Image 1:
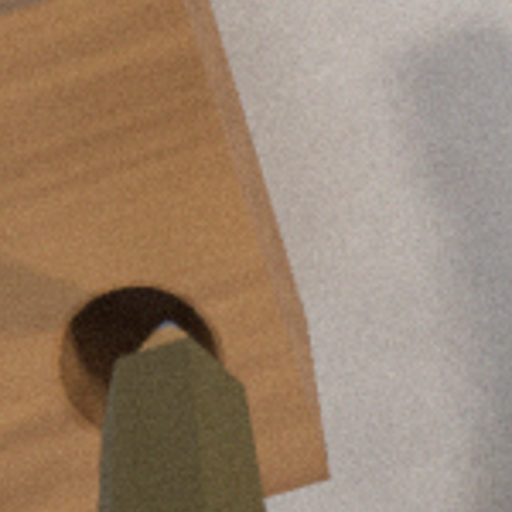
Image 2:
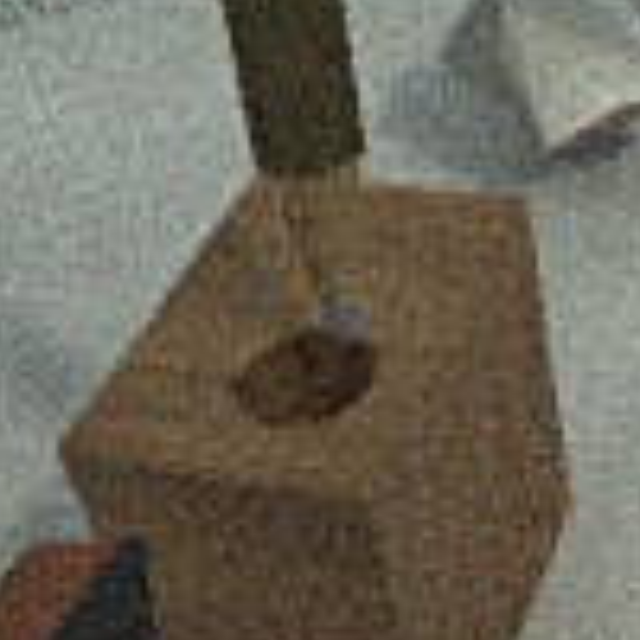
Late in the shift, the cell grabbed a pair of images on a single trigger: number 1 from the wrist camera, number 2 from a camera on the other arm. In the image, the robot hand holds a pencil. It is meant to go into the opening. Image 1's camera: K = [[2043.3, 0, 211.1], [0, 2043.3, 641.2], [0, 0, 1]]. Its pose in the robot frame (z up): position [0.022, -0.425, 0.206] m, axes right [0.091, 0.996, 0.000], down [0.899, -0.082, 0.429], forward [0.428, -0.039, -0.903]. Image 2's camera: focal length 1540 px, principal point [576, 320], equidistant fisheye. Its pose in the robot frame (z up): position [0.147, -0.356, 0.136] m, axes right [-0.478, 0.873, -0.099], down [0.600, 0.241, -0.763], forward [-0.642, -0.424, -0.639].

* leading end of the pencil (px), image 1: [168, 328]
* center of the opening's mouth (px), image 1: [138, 366]
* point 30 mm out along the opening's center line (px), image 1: [123, 501]
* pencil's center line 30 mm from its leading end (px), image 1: [175, 447]
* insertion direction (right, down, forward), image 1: [0.00, -0.43, 0.90]
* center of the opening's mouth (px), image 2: [302, 372]
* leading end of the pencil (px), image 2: [345, 339]
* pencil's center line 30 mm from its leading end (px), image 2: [291, 52]
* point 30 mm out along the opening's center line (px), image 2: [226, 93]
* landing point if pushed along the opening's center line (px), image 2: [349, 356]
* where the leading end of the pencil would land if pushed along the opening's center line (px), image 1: [168, 321]
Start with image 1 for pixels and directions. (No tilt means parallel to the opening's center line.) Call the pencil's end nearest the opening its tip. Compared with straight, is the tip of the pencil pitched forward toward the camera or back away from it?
The tip is pitched back away from the camera.
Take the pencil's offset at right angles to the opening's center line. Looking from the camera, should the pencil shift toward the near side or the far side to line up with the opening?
Far side
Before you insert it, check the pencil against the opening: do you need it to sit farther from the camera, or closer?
Farther
